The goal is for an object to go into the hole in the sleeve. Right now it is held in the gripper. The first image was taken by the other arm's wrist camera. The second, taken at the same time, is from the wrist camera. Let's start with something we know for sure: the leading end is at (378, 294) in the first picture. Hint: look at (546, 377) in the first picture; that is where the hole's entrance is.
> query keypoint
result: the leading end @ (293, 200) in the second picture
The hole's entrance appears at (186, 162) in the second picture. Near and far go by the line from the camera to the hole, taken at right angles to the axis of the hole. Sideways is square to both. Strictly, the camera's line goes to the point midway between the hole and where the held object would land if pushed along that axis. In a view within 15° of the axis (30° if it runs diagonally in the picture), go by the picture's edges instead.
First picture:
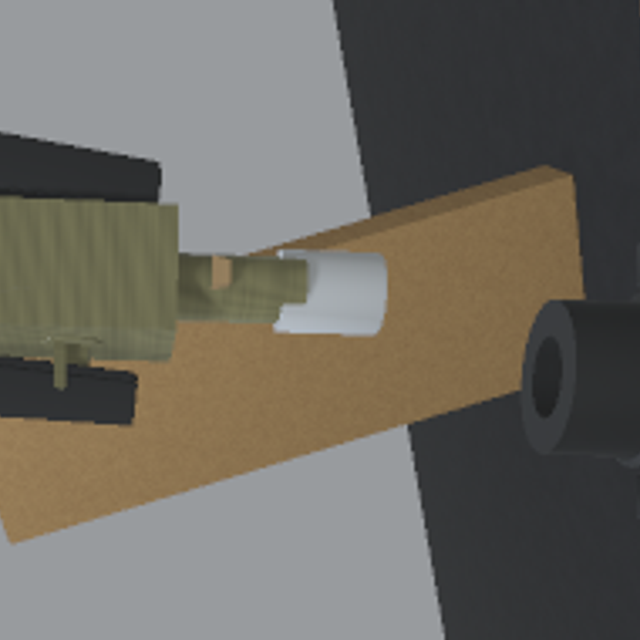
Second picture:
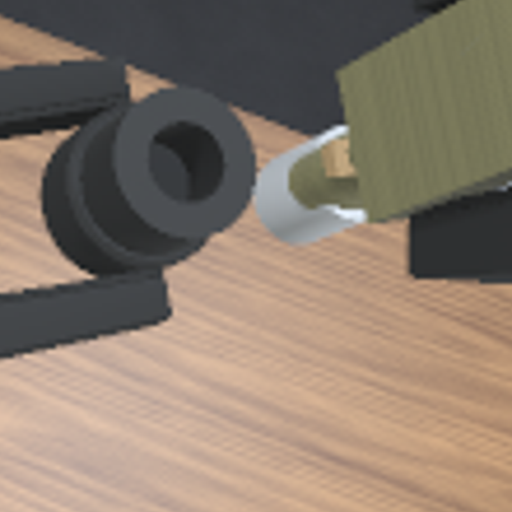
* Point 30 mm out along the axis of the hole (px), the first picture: (327, 370)
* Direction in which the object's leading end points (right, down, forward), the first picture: [1.00, 0.02, 0.07]
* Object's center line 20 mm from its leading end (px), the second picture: (387, 157)
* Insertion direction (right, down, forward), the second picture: [-0.25, 0.13, 0.96]
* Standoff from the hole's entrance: 23.0 mm
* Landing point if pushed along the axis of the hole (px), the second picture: (205, 240)
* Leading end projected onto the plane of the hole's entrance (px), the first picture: (545, 300)

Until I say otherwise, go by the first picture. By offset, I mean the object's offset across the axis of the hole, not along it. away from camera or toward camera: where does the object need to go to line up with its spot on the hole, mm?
toward camera, 3.2 mm
